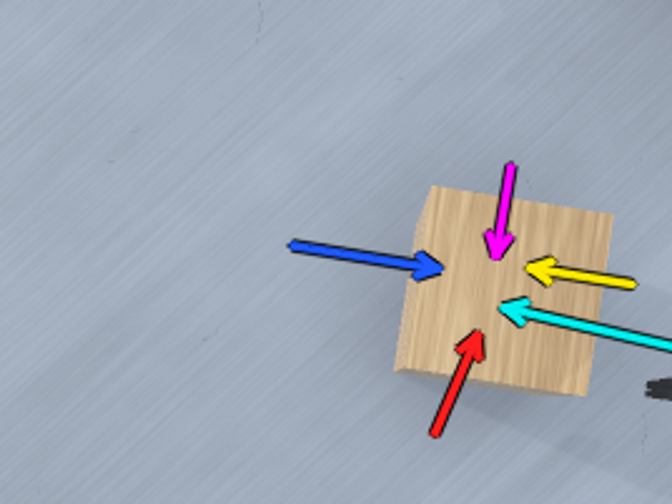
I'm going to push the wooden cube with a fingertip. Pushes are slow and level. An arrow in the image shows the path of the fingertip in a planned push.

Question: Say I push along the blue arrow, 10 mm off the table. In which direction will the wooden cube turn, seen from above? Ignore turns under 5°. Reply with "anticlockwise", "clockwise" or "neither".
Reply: clockwise
